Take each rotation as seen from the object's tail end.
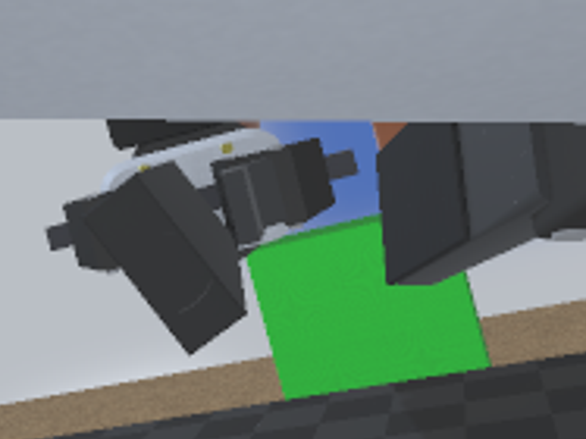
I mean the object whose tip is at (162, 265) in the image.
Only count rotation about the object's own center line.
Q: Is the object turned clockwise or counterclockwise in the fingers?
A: Clockwise
